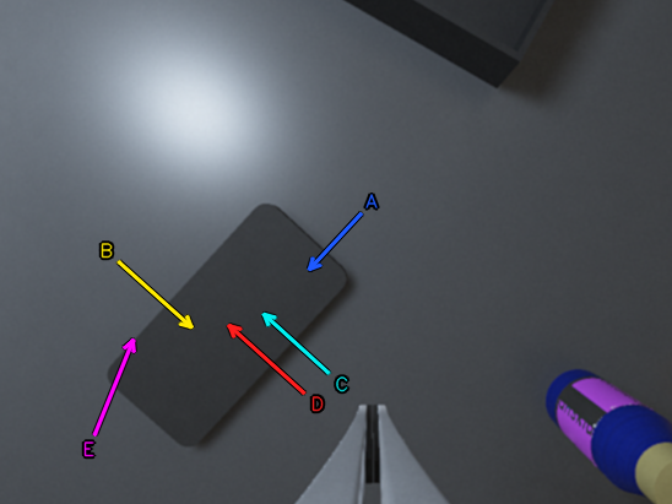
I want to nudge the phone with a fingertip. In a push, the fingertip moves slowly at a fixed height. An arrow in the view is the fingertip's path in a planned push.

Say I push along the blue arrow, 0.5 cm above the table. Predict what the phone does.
It slides along with almost no turn.
